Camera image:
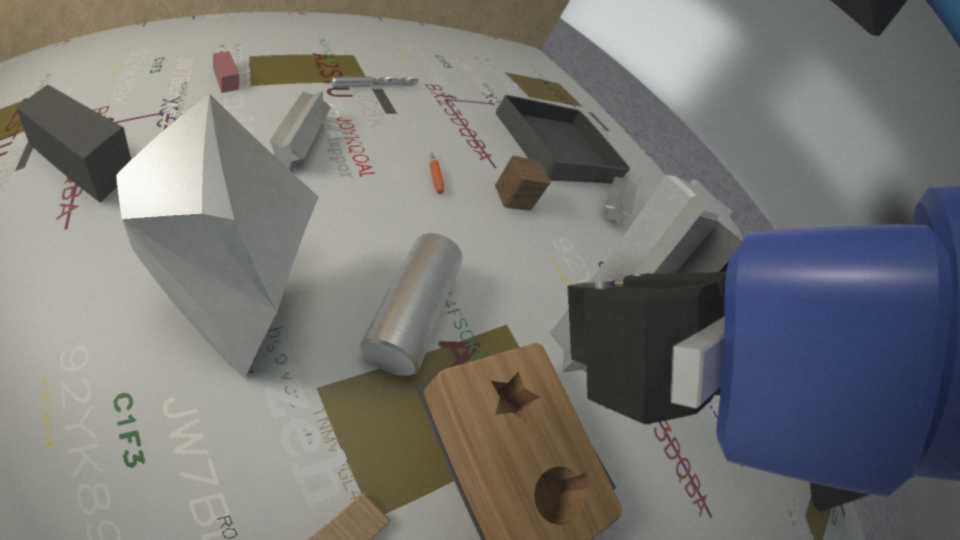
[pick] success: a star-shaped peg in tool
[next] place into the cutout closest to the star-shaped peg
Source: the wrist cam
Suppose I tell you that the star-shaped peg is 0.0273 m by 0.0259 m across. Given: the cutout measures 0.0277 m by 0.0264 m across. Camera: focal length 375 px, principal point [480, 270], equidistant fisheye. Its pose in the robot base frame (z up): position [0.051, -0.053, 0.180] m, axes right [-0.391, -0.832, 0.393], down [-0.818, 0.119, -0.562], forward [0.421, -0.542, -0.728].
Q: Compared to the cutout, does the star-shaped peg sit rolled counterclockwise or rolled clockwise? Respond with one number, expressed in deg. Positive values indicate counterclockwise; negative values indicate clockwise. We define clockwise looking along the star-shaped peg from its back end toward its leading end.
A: -1.0
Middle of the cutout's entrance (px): [514, 397]
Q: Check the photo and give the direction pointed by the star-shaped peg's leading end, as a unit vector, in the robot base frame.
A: [-0.15, -0.01, -0.99]
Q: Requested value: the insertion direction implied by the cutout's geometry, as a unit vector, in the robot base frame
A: [0.00, 0.00, -1.00]
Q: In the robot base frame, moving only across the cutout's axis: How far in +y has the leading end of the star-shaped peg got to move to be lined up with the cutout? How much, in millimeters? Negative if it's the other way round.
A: 0.0
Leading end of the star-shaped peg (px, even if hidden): [580, 354]
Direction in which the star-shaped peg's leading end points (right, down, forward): [-0.32, 0.67, 0.66]
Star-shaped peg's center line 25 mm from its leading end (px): [617, 314]
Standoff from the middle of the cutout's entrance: 52.8 mm
